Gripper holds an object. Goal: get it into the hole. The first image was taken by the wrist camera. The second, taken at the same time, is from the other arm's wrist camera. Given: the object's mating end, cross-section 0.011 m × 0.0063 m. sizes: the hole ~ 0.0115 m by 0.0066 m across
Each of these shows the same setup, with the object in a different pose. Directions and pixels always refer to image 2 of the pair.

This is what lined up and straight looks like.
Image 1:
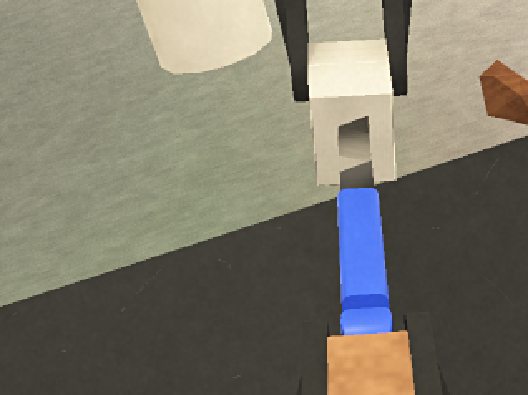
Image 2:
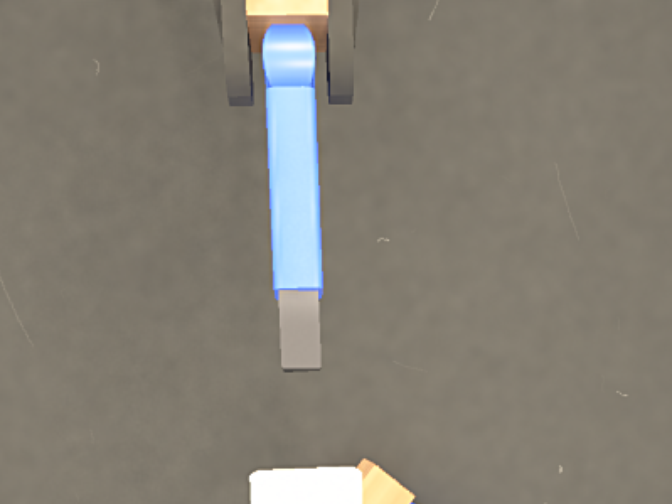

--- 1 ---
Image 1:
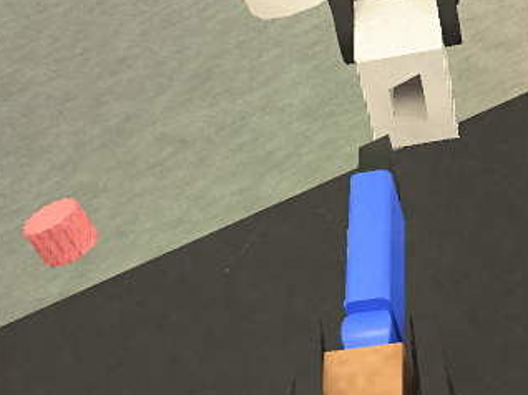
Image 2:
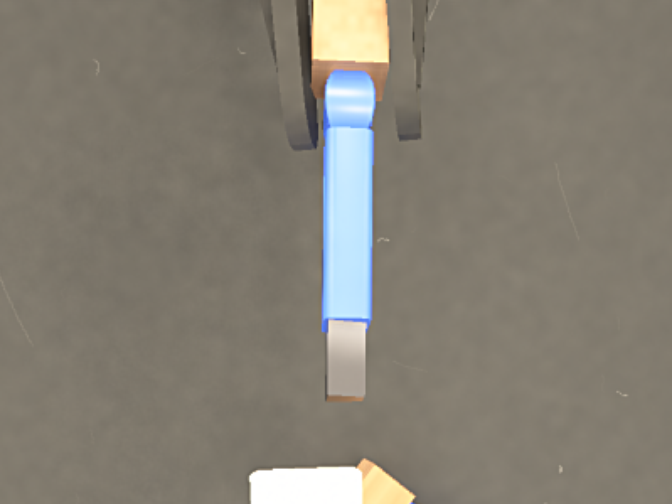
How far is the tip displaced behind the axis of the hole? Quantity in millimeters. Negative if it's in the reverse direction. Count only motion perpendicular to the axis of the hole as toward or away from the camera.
+3.9

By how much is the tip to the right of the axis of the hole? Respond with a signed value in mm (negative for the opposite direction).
+6.9

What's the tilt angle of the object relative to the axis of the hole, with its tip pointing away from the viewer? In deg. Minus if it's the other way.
-4

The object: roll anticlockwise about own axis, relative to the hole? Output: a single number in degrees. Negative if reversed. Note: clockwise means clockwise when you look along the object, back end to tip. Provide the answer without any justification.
+1
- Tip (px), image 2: (345, 398)
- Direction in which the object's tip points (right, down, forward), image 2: [-0.01, 1.00, -0.03]

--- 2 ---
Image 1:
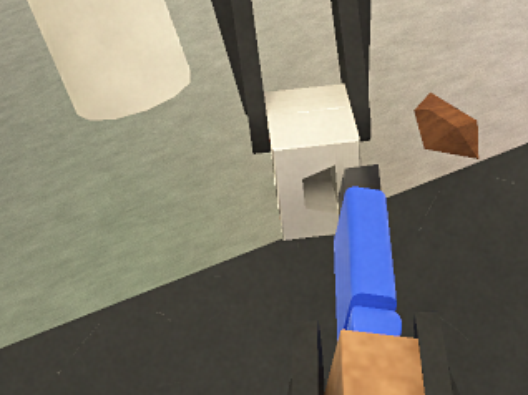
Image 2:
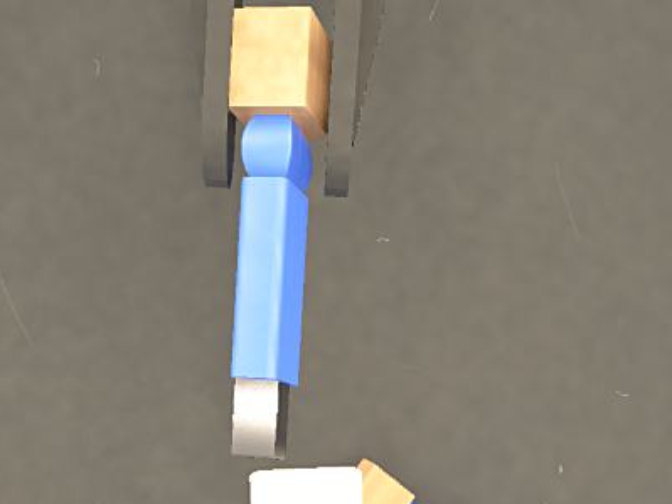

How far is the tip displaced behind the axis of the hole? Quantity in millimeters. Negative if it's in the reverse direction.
-2.1

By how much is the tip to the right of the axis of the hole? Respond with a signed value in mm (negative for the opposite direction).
-7.1

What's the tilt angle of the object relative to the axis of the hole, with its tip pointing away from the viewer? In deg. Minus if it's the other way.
-1

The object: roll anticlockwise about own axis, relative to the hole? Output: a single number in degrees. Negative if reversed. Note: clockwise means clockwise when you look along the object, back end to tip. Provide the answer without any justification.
-15
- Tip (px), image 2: (261, 457)
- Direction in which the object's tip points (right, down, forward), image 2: [-0.06, 1.00, 0.02]

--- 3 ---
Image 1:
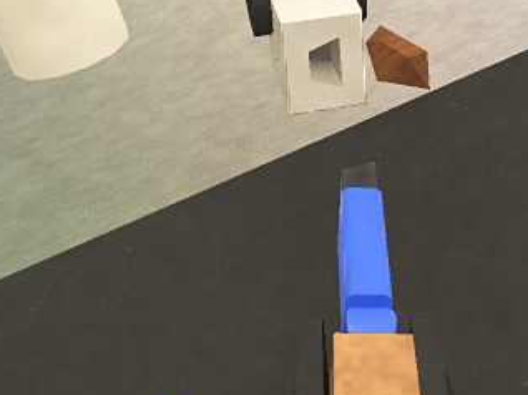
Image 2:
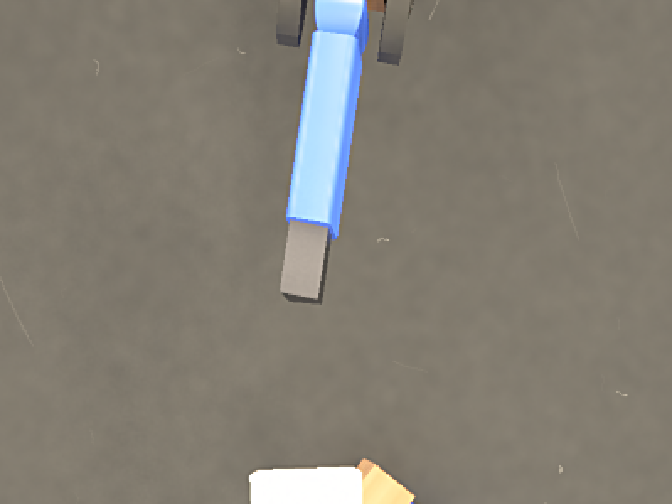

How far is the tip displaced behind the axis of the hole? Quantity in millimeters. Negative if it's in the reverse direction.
+11.4

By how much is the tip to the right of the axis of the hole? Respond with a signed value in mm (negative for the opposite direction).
+0.5

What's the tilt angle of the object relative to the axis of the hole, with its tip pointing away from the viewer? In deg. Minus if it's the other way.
0

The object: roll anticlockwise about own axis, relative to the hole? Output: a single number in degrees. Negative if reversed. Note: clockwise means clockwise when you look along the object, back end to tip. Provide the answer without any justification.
-7
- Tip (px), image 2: (301, 299)
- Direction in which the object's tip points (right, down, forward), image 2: [-0.15, 0.99, 0.03]

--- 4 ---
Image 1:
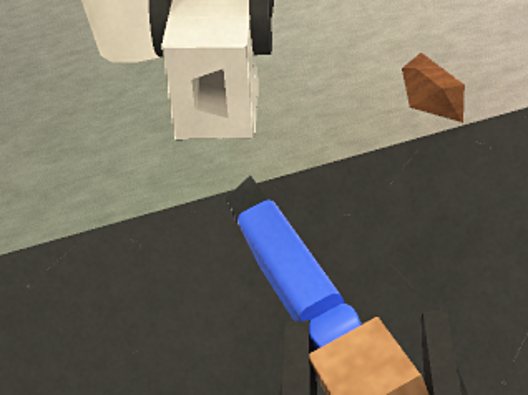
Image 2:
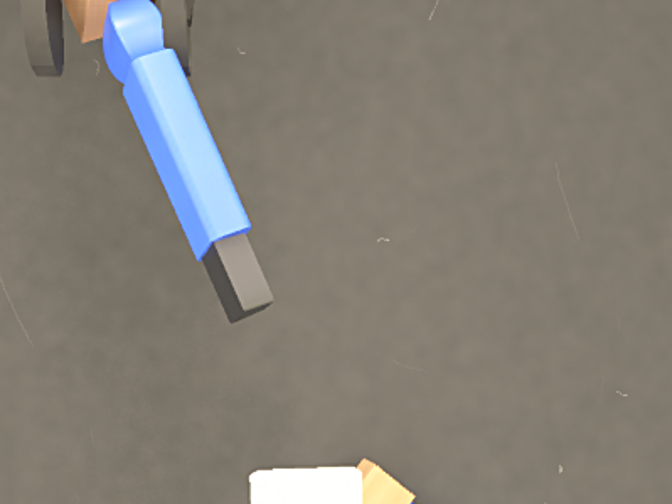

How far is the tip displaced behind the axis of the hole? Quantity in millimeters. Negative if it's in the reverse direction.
+9.4

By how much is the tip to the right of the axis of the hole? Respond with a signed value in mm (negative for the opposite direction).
-7.5

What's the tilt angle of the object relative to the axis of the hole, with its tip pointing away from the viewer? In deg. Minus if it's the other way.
+1

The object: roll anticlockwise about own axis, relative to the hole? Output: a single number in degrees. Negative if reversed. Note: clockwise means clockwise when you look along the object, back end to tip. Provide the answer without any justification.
+17
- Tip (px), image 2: (253, 311)
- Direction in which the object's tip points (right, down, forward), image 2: [0.40, 0.91, 0.09]

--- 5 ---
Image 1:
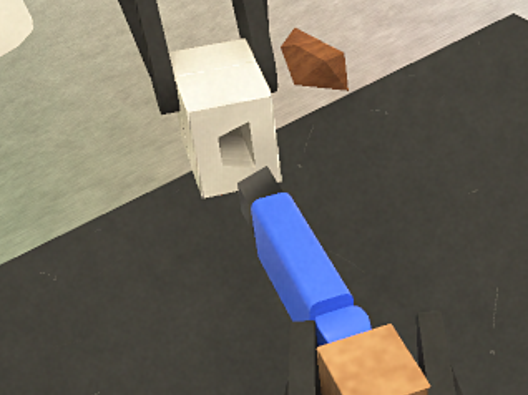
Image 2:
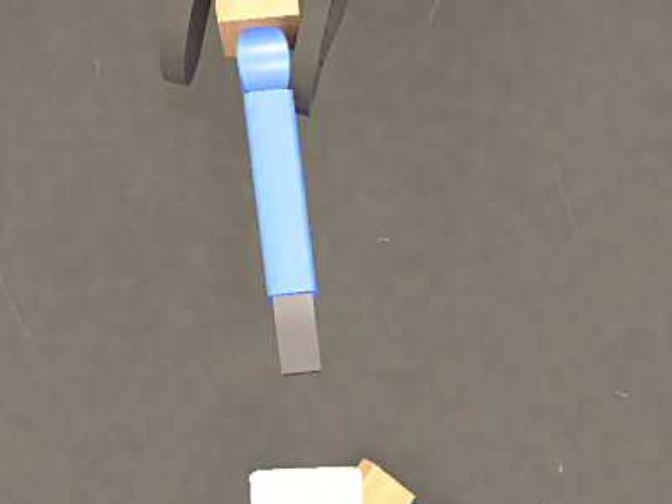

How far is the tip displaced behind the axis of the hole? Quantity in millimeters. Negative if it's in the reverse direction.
-0.1

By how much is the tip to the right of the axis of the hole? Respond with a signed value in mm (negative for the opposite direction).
0.0

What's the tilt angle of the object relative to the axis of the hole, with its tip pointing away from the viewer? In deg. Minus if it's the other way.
+1

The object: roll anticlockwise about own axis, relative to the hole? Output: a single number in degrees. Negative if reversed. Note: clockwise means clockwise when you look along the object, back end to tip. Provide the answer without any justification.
0
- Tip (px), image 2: (301, 373)
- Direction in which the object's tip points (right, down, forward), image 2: [0.12, 0.99, 0.08]
